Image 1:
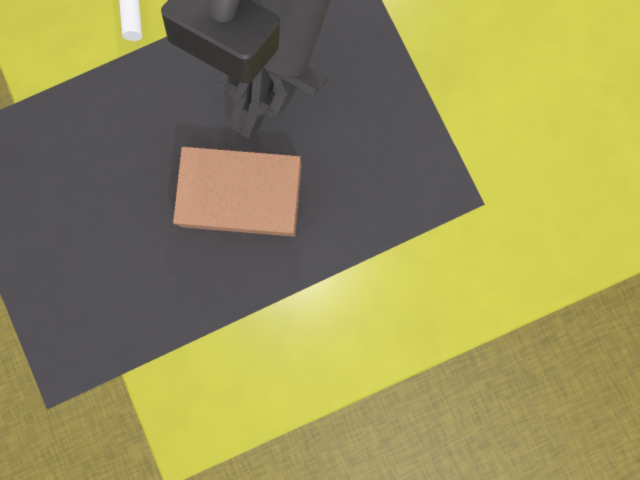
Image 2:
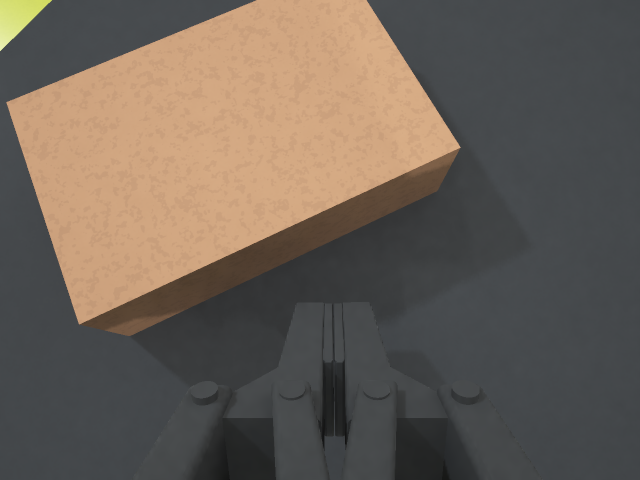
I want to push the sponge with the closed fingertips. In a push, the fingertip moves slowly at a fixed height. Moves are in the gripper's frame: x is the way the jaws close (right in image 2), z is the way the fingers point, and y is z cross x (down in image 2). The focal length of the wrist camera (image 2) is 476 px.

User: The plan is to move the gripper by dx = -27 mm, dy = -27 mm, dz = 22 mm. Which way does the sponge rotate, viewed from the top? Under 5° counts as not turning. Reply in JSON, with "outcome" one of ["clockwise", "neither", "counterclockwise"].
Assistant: {"outcome": "clockwise"}
